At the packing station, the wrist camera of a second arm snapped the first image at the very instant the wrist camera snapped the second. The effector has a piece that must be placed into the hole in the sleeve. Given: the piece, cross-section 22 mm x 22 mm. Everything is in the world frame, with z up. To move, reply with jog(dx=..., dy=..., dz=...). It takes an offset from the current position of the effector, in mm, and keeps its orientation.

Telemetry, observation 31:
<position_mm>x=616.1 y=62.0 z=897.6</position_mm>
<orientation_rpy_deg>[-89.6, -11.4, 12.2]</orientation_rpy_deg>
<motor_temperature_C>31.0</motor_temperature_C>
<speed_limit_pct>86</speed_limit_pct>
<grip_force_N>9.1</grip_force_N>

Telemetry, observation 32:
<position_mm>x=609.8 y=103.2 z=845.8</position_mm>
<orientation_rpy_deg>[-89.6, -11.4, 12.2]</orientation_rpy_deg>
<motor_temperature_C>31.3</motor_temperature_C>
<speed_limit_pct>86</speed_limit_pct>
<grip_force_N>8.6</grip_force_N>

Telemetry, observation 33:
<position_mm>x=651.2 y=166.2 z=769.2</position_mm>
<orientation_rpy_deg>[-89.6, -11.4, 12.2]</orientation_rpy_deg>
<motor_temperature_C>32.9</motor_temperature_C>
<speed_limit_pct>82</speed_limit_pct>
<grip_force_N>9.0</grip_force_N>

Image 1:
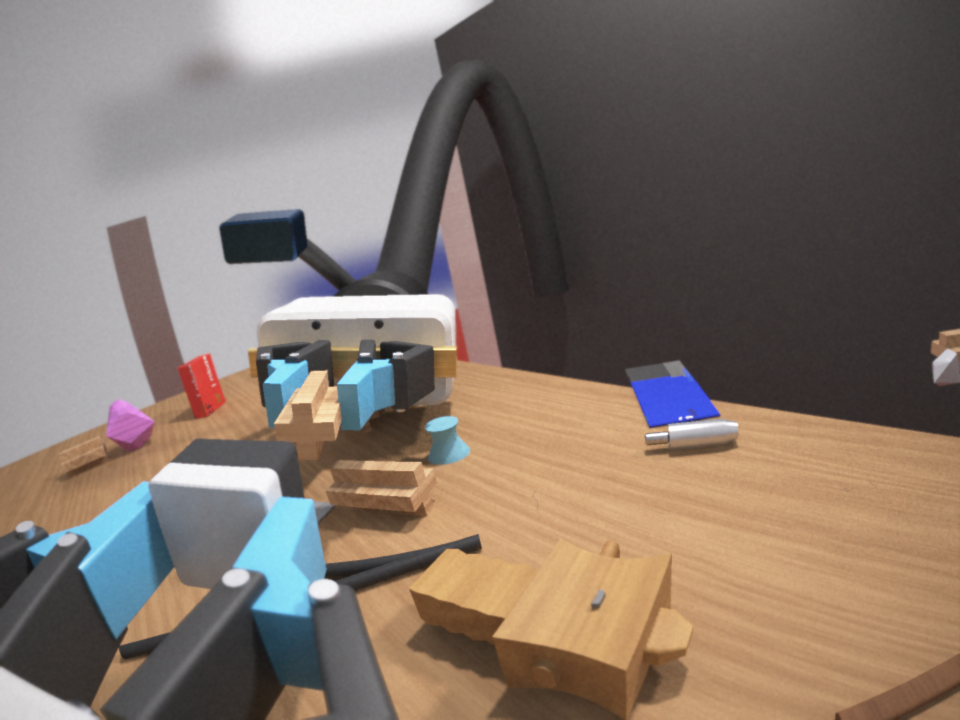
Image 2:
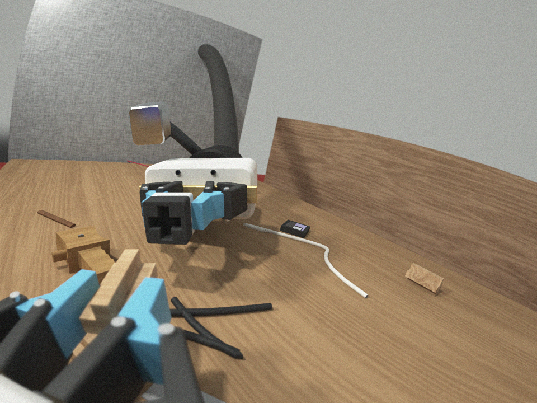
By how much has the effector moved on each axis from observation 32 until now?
x=41.4 y=63.0 z=-76.6
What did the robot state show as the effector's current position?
x=651.2 y=166.2 z=769.2
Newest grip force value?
9.0 N
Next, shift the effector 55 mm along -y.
jog(dx=0.0, dy=-55.0, dz=0.0)
